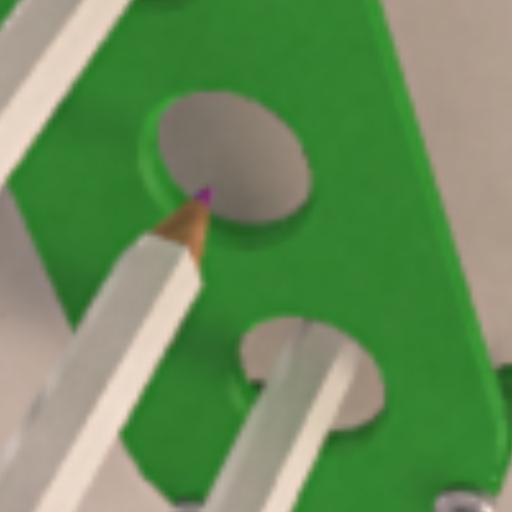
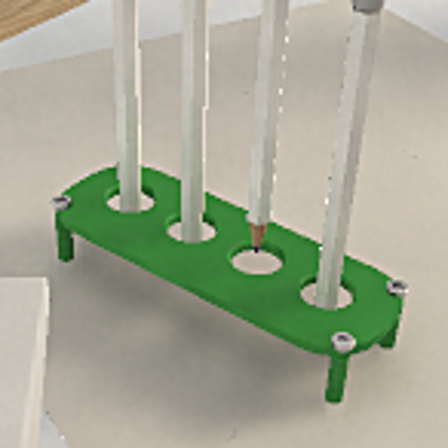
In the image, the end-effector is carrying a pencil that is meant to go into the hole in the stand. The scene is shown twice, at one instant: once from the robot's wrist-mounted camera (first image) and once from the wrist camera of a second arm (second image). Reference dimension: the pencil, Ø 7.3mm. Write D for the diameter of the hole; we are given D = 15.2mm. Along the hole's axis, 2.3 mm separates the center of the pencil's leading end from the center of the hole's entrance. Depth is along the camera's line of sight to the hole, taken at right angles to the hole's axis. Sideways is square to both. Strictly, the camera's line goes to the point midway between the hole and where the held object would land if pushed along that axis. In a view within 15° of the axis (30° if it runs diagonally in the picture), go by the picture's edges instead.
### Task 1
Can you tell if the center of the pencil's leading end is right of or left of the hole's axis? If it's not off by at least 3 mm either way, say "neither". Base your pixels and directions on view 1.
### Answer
neither

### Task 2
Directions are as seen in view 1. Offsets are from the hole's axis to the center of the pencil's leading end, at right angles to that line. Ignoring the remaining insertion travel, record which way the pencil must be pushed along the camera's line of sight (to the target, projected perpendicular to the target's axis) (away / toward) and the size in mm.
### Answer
Toward, 1 mm

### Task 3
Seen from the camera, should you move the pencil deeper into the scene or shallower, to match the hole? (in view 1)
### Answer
Shallower
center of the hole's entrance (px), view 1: [225, 171]
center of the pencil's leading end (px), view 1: [208, 189]
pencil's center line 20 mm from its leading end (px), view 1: [130, 322]
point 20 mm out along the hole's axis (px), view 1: [149, 302]
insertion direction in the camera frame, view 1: [0.30, -0.69, 0.66]
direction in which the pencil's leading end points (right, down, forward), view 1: [0.30, -0.69, 0.66]
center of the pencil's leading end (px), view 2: [256, 252]
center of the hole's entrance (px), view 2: [257, 256]
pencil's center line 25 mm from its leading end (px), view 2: [262, 178]
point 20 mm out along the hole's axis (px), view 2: [261, 199]
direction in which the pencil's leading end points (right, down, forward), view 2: [-0.06, 0.75, 0.66]
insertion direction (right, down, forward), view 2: [-0.06, 0.75, 0.66]
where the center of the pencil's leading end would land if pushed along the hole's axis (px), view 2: [255, 259]
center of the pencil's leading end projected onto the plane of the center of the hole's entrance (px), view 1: [216, 175]
